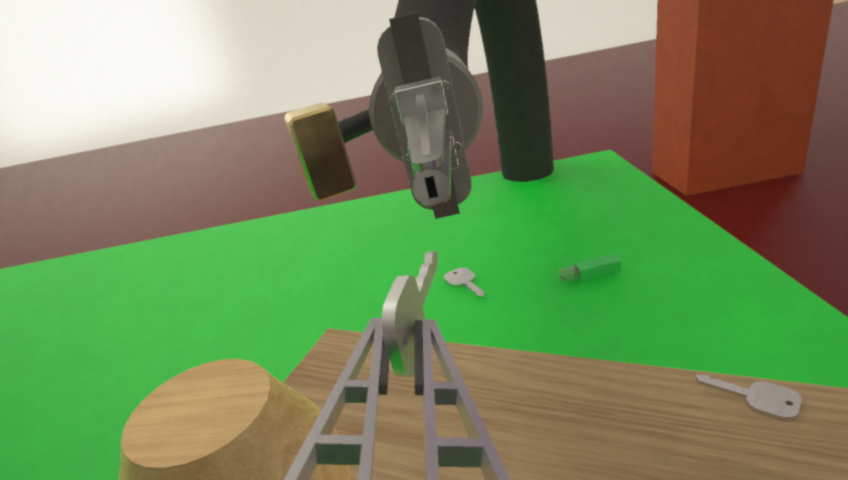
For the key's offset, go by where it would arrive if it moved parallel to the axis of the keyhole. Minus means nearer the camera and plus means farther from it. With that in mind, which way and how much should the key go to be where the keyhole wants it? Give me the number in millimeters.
-23 mm
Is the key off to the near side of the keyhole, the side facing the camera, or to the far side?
far
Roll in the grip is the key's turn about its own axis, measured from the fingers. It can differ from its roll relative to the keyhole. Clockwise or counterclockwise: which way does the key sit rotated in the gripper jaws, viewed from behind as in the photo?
Counterclockwise
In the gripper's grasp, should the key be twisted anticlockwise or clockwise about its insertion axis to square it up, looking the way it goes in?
Clockwise
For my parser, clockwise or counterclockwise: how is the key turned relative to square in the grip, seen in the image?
counterclockwise
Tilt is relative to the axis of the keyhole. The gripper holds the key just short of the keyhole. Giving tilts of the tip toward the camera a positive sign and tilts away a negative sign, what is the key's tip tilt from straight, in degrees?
+5°
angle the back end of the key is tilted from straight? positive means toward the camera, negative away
-5°
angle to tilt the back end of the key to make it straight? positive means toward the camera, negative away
+5°
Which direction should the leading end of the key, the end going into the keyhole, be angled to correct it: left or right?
left
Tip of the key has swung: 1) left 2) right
2
